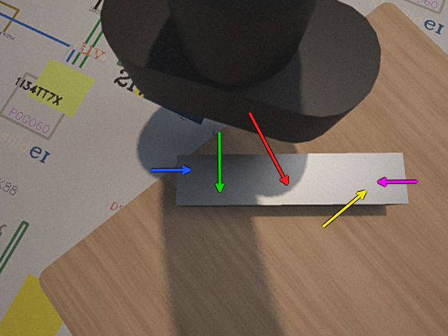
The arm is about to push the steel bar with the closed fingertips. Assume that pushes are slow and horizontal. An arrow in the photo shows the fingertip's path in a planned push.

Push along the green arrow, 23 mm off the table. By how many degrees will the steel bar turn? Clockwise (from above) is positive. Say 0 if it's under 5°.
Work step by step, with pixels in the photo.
The push goes from (219, 133) to (219, 190).
In the photo, it goes mostly down.
The center of mass is at (286, 181).
The push's line passes left of the center of mass.
Pushing down, left of the center of mass, turns it counterclockwise.
Answer: -18
